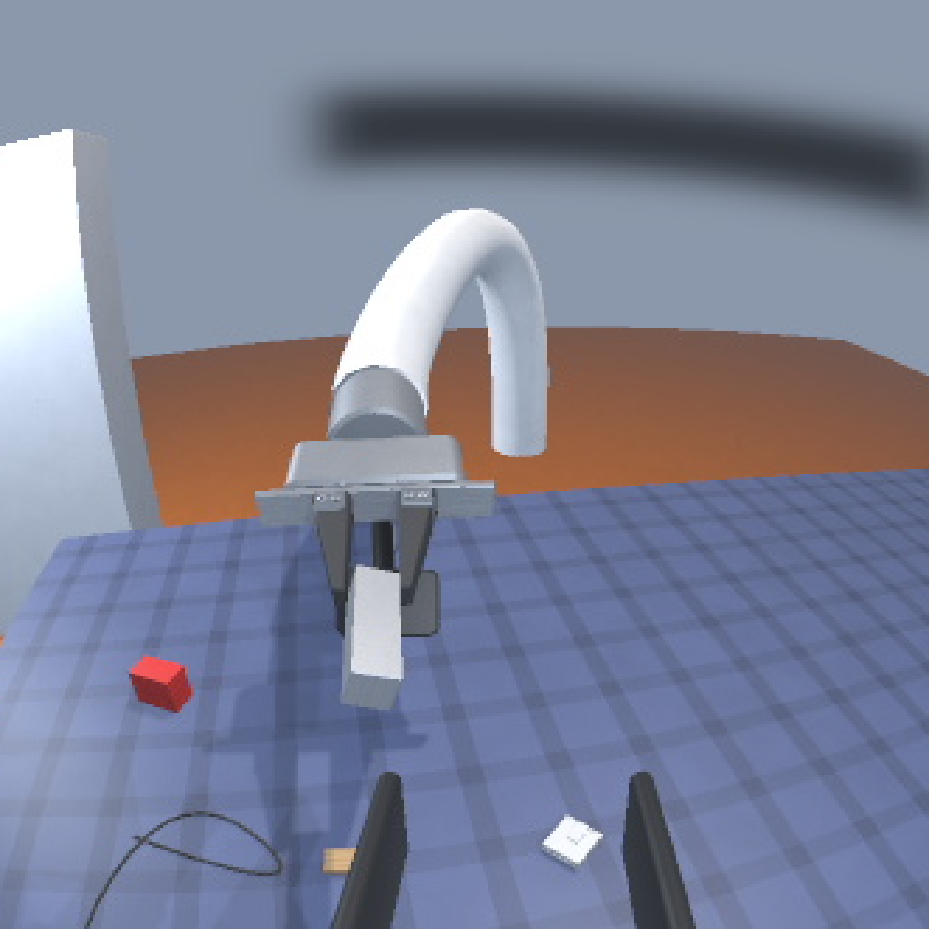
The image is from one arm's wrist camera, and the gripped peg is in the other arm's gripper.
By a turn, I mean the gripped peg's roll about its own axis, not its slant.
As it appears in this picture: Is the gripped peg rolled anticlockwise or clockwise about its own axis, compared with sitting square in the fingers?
clockwise
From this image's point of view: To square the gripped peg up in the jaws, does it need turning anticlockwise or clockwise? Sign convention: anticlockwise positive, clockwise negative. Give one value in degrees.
17.0
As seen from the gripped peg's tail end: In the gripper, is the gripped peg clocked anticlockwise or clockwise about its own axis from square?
anticlockwise
